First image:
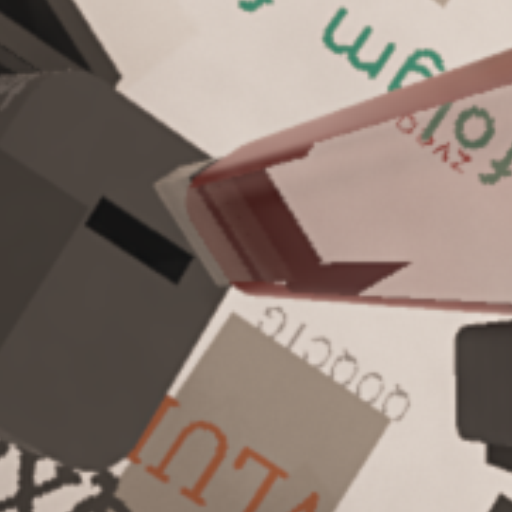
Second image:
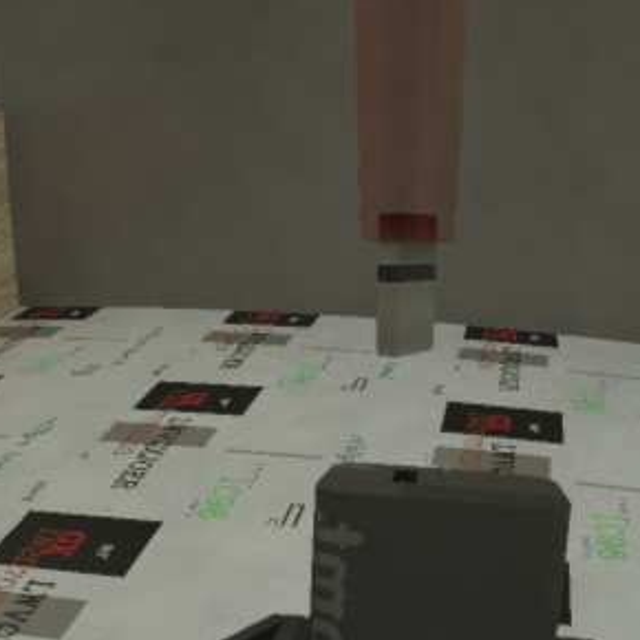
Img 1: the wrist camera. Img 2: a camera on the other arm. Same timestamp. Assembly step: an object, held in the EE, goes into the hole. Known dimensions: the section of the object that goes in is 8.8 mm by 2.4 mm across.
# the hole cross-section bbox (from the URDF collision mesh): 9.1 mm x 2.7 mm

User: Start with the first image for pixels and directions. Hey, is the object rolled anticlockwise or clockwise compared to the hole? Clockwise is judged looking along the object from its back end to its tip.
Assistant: clockwise
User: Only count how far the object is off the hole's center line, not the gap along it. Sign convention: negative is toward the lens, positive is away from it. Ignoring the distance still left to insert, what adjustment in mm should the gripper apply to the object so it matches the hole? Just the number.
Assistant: 1.3
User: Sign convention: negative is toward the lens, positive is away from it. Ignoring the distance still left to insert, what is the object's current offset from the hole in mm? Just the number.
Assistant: -1.3
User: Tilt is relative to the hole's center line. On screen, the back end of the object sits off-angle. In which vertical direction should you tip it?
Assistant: Down
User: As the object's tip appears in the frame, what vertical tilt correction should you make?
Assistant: Tip tilted up
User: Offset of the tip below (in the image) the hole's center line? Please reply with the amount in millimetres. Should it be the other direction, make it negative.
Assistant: -1.5
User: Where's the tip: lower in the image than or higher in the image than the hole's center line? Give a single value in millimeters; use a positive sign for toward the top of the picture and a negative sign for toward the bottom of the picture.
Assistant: +1.5
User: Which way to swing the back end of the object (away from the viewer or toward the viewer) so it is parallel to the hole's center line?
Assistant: away
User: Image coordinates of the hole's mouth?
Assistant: (140, 241)
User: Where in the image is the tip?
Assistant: (197, 226)
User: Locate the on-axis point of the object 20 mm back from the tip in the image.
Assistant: (302, 212)
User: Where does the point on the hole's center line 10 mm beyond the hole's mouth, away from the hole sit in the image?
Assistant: (190, 246)
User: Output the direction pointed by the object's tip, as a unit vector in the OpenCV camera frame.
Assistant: [-0.54, 0.07, 0.84]
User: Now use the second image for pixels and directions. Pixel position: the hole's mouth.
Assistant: (405, 476)
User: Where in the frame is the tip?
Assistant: (405, 352)
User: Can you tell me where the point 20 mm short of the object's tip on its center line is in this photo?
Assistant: (409, 169)
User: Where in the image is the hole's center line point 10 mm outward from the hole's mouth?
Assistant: (411, 387)
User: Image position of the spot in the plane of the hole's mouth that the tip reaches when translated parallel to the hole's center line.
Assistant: (397, 478)
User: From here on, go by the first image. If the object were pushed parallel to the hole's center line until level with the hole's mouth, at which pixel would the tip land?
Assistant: (126, 220)
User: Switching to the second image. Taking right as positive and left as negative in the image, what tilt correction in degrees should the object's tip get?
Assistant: -2°
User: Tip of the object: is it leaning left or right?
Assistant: Right.
